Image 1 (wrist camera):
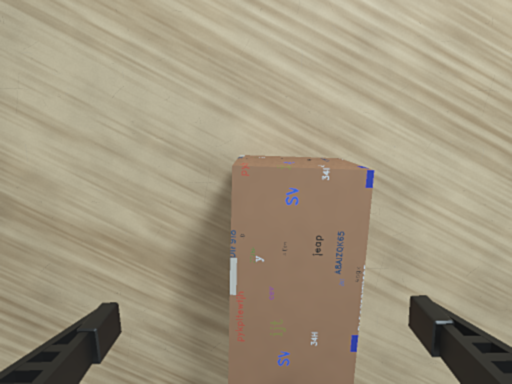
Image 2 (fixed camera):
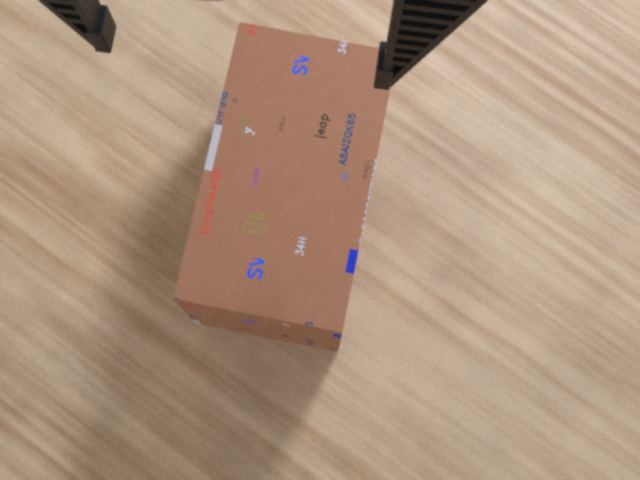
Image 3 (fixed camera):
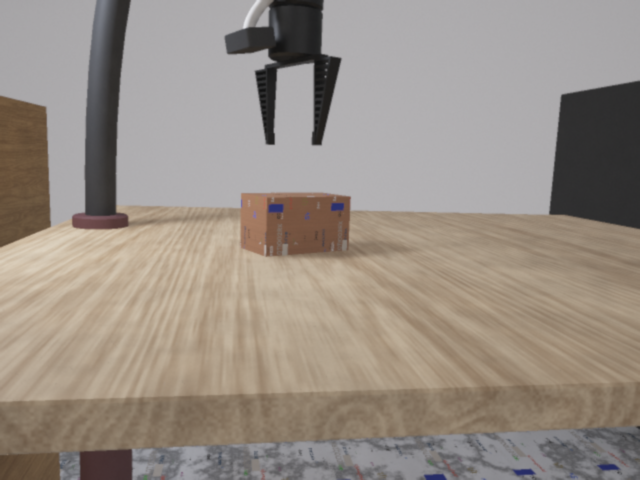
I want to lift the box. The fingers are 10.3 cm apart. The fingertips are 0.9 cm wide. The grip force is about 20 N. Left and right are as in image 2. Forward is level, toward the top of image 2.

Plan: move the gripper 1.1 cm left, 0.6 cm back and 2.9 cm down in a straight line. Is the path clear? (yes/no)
yes
